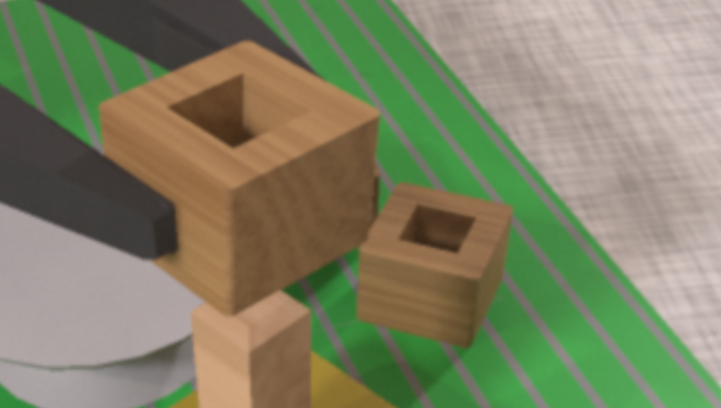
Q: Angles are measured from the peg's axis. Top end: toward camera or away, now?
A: away

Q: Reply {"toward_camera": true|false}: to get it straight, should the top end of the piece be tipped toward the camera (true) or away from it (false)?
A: {"toward_camera": true}

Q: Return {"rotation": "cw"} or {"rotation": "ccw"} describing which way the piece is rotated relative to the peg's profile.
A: {"rotation": "cw"}

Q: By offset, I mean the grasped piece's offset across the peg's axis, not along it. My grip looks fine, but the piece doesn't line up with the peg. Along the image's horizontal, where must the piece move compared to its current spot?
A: To the right of it.

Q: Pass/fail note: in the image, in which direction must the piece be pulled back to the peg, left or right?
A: Right

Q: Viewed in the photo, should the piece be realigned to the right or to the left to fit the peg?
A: Right

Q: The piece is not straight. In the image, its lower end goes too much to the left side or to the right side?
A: left
